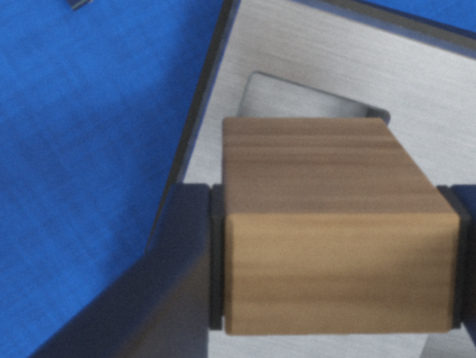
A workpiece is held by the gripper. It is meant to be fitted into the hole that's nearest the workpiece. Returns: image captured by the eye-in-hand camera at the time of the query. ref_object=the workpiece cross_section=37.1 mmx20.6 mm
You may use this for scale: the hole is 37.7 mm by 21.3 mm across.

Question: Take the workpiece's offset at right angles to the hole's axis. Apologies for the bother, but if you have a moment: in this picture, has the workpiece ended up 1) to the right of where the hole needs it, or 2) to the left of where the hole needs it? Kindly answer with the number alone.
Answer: 2
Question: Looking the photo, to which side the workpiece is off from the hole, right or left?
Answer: Left
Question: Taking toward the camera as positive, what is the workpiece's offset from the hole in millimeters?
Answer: 2.6 mm
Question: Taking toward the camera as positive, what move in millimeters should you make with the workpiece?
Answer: -2.6 mm
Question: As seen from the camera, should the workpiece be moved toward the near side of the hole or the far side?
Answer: far
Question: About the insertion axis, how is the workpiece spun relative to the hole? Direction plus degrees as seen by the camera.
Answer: CCW 17°
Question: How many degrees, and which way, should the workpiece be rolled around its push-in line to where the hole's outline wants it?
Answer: 17° clockwise.
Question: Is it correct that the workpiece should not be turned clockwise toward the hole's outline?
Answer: No
